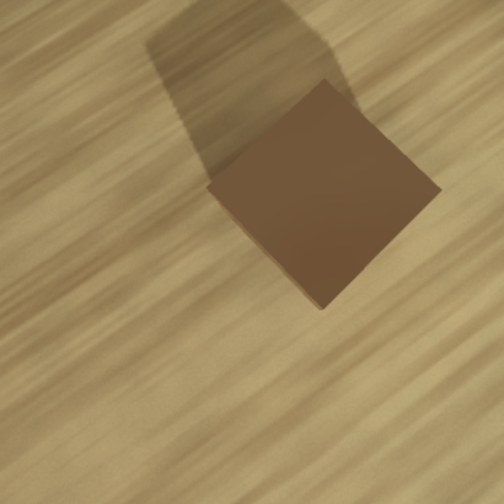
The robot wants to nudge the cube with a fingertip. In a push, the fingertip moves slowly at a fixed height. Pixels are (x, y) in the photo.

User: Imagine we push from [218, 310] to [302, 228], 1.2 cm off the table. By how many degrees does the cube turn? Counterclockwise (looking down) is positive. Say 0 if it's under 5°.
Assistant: 0
